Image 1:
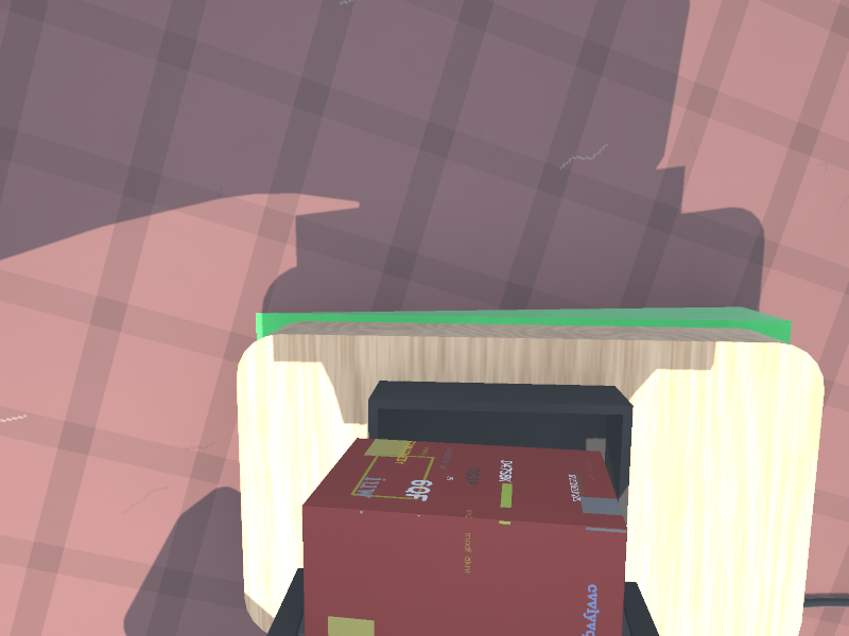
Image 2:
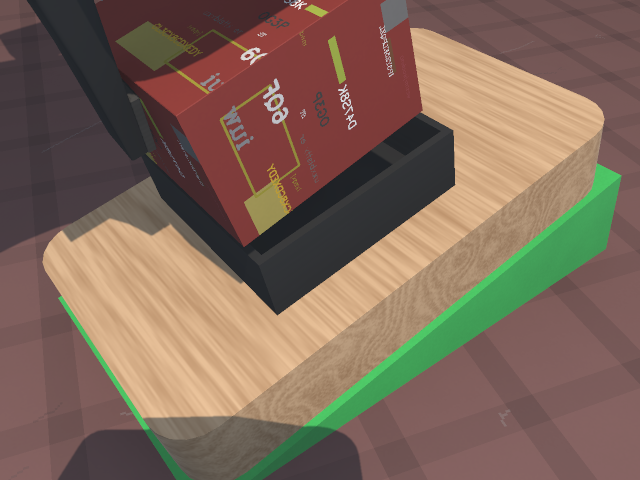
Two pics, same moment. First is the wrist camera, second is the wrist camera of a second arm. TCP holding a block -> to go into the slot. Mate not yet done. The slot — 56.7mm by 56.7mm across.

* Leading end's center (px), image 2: (270, 128)
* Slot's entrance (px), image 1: (496, 526)
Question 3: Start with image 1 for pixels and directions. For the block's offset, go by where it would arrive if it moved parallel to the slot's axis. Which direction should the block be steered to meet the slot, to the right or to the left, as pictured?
It should be steered to the right.
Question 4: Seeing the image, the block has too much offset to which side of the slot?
The left
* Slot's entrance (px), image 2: (287, 140)
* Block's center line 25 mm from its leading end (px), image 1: (463, 624)
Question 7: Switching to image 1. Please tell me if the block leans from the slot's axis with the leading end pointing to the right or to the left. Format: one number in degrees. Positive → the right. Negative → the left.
+4.7
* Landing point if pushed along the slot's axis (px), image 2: (278, 156)
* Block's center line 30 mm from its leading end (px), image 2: (230, 25)
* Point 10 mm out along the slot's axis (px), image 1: (497, 547)
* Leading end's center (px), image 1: (473, 558)
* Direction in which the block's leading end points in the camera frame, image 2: [0.24, 0.63, 0.74]
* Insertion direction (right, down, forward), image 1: [0.07, -0.14, 0.99]
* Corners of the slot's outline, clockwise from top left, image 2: (148, 149), (306, 56), (441, 131), (261, 255)
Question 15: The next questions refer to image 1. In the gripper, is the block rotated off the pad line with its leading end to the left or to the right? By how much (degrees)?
Right, 4.7°
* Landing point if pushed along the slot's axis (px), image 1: (473, 539)
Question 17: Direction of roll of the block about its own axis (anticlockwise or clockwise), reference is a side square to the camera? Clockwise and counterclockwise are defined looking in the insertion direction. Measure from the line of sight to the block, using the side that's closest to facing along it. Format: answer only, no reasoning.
Anticlockwise
